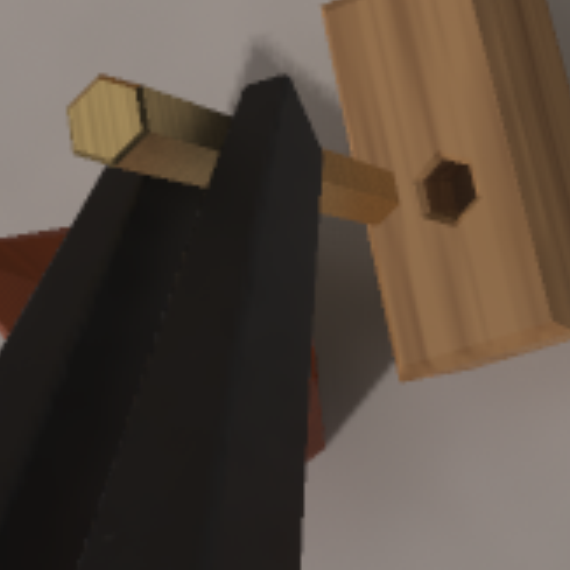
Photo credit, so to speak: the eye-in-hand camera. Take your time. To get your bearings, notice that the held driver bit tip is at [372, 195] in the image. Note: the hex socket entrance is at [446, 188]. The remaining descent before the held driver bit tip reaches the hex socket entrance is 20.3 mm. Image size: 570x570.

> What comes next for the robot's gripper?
Tilt the held driver bit's rear end 4° toward the bottom of the picture and 13° away from the viewer, pivoting on its leading end. Move the held driver bit 1 mm toward the top of the picture and 1 mm toward the viewer. Then slide it straight in.
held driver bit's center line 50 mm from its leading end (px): [232, 155]
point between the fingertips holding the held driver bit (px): [229, 132]
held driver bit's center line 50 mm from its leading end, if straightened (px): [132, 188]
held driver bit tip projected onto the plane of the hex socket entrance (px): [443, 197]
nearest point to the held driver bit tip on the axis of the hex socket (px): [376, 185]
